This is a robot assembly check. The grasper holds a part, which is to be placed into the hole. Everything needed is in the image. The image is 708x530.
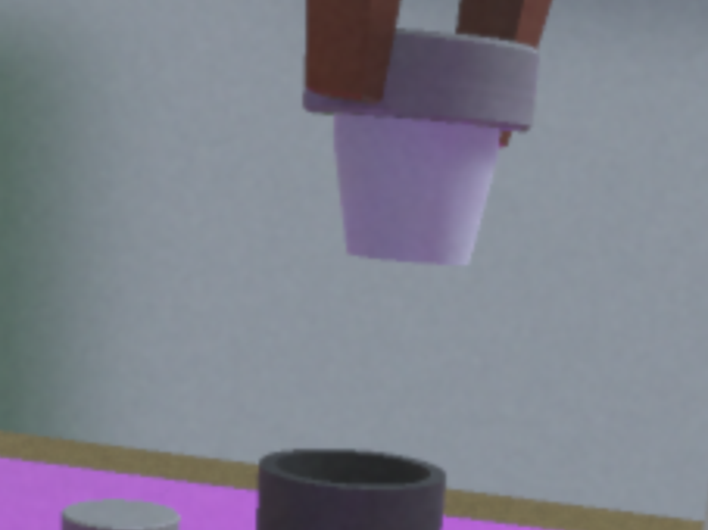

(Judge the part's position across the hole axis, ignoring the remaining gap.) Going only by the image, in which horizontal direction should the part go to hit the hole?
Leftward
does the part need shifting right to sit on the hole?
no
